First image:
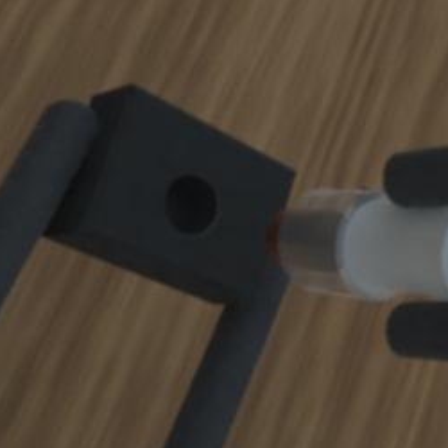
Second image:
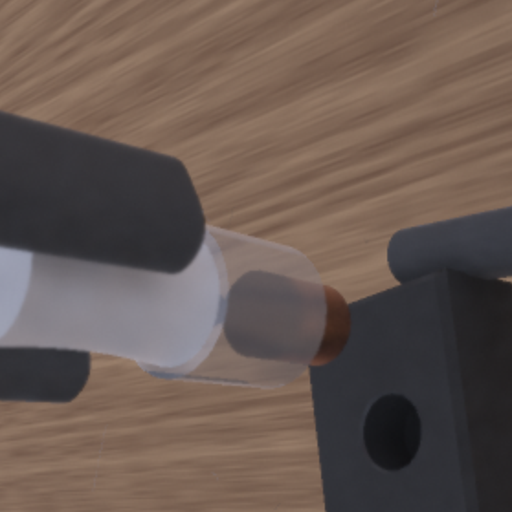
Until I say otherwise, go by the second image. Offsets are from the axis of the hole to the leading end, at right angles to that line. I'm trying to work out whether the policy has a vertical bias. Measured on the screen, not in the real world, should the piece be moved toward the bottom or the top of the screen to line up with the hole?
Bottom

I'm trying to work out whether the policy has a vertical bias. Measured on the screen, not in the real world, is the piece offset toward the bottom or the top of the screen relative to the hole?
Top

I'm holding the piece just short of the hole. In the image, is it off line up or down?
up

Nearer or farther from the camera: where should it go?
nearer

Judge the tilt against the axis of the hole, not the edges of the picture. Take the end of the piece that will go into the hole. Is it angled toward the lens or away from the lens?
Away from the lens
